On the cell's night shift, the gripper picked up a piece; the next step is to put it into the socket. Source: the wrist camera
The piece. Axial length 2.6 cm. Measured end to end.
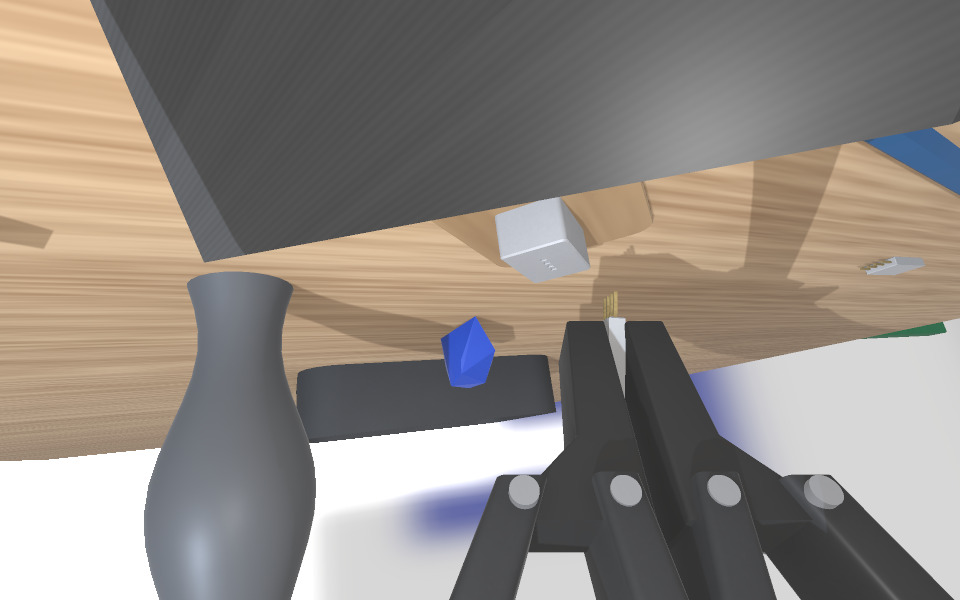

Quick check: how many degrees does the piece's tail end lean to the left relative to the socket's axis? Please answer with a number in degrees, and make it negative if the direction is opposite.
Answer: 12
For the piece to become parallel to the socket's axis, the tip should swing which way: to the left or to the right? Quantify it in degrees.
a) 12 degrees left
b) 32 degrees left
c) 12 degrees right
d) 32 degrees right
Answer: a
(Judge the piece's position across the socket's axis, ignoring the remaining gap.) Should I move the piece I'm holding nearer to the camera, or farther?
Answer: I should move it nearer.
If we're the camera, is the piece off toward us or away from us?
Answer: away from us
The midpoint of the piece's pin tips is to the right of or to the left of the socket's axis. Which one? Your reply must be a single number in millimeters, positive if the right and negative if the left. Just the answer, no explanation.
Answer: 12.2
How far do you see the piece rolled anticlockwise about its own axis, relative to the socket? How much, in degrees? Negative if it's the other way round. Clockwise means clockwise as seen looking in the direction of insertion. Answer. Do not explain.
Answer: -27
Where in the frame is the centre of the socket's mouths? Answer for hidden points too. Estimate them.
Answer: (548, 264)
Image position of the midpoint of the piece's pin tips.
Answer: (610, 295)
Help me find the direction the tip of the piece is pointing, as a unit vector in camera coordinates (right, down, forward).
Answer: [0.07, -0.98, 0.19]
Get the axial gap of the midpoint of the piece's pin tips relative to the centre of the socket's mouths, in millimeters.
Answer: 8.7 mm
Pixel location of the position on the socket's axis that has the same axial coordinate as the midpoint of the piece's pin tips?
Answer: (554, 300)
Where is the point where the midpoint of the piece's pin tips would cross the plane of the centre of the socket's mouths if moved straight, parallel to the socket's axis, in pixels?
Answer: (602, 260)
